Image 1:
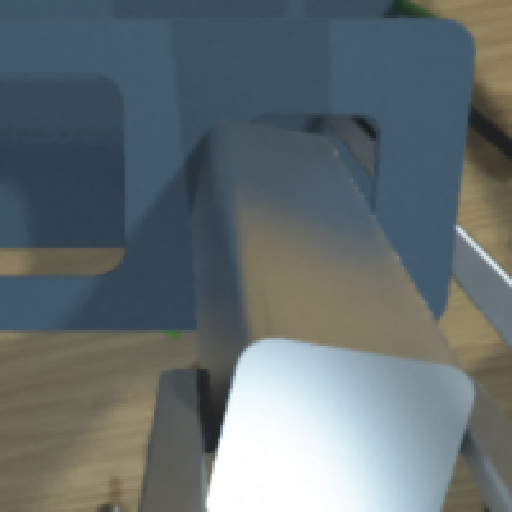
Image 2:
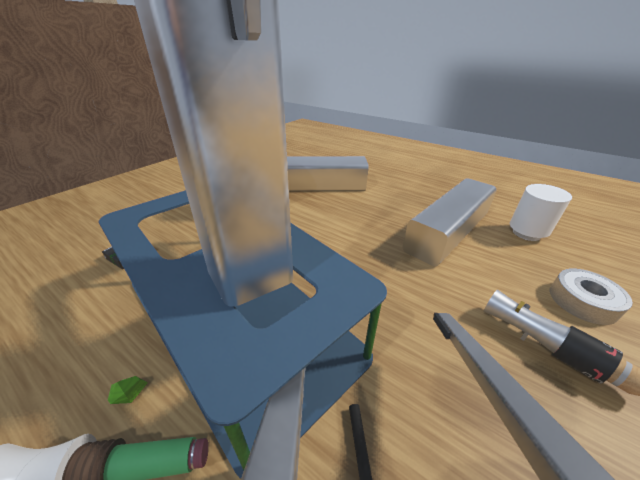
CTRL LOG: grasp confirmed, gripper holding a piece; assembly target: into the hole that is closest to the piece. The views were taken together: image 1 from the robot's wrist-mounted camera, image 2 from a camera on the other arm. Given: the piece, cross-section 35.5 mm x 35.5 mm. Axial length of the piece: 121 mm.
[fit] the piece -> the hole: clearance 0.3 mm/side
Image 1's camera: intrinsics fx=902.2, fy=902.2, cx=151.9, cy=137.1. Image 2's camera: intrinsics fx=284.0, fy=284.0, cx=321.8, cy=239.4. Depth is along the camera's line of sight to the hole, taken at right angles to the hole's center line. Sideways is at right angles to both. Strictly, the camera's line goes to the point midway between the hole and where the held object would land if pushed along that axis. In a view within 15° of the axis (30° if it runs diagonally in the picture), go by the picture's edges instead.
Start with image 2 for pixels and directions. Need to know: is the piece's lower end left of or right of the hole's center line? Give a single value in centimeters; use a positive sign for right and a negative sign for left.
-0.8

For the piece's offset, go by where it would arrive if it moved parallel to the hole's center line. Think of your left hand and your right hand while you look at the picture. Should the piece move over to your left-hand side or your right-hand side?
It should move over to the right-hand side.

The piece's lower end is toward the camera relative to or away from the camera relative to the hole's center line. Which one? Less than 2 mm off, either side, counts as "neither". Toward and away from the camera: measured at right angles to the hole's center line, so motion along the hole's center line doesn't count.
Away

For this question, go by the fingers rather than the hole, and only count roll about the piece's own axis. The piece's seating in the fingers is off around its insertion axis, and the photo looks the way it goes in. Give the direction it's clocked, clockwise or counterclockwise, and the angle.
clockwise, 9°

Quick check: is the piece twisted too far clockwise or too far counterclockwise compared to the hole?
clockwise

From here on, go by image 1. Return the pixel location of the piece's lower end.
(261, 187)

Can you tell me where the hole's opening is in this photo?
(310, 178)

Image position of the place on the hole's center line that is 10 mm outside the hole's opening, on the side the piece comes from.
(316, 191)

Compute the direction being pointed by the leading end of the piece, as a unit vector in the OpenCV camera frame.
[0.02, -0.28, 0.96]

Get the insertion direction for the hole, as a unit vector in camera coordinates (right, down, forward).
[0.00, -0.31, 0.95]

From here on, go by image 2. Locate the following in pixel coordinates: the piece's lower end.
(250, 273)

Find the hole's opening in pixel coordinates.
(269, 288)

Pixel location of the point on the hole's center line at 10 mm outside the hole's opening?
(267, 273)

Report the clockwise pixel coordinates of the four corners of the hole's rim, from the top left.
(217, 286), (277, 255), (321, 289), (258, 332)

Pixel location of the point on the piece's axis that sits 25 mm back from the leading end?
(243, 232)

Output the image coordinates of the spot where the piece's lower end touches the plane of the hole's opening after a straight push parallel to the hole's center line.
(250, 275)

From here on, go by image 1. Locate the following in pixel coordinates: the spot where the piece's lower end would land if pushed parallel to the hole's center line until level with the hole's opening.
(260, 185)

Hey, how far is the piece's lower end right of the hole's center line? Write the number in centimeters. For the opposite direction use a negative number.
-1.4
